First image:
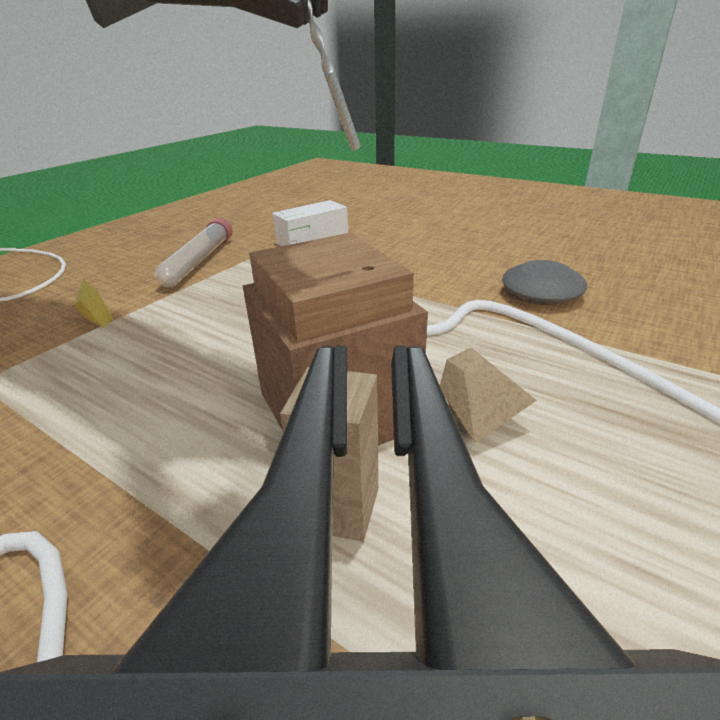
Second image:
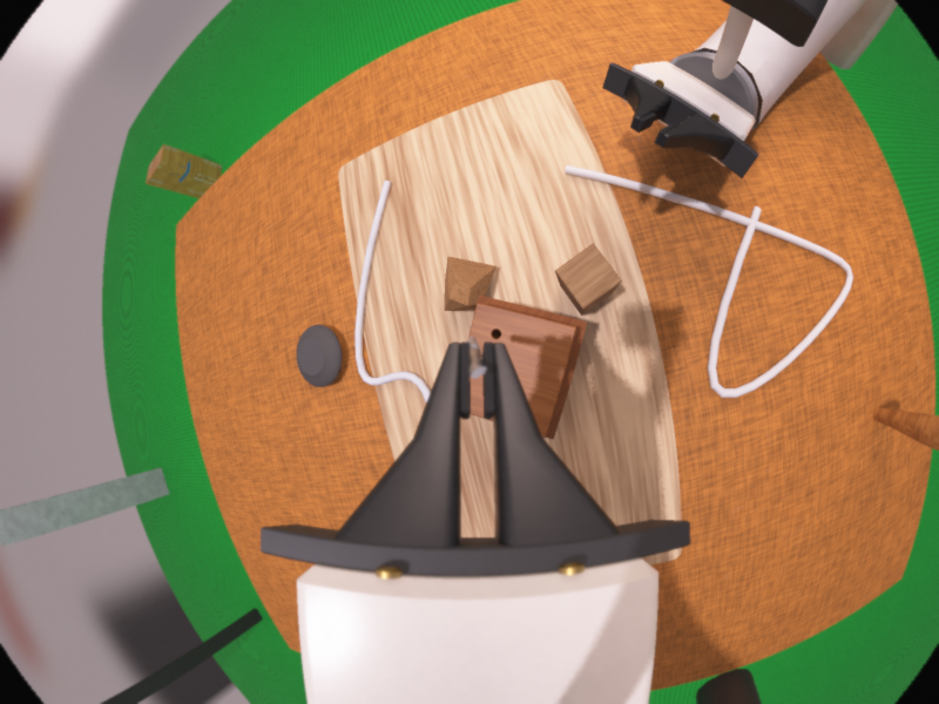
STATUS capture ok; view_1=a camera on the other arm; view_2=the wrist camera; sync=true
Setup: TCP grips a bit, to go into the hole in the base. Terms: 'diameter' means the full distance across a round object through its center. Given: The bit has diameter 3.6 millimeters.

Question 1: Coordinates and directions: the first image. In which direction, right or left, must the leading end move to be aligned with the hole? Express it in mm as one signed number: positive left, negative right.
-3
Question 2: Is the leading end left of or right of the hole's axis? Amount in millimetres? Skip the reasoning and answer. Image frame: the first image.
left, 3 mm
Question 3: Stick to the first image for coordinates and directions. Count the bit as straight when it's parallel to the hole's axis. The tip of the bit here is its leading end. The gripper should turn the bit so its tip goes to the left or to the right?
So the tip goes to the left.
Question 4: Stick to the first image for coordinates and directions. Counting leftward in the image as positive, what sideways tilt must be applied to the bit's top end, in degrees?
-17.9°
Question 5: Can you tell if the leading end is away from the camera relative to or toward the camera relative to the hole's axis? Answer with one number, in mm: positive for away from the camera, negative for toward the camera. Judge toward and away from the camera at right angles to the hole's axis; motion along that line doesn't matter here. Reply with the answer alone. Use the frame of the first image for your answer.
1
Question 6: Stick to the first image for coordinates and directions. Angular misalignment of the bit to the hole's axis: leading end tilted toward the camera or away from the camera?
away
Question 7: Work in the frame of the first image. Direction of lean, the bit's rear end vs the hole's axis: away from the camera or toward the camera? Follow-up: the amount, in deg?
toward, 8.3 degrees
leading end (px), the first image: [355, 148]
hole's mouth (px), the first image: [367, 267]
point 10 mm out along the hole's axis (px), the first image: [367, 243]
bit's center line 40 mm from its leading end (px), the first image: [311, 20]
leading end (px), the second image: [471, 341]
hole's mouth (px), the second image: [496, 334]
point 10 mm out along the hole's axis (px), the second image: [491, 333]
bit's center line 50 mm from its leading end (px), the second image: [477, 366]
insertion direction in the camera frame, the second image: [0.31, -0.04, 0.95]
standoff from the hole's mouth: 45 mm
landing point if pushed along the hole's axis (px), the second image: [499, 340]
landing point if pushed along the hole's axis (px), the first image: [360, 266]
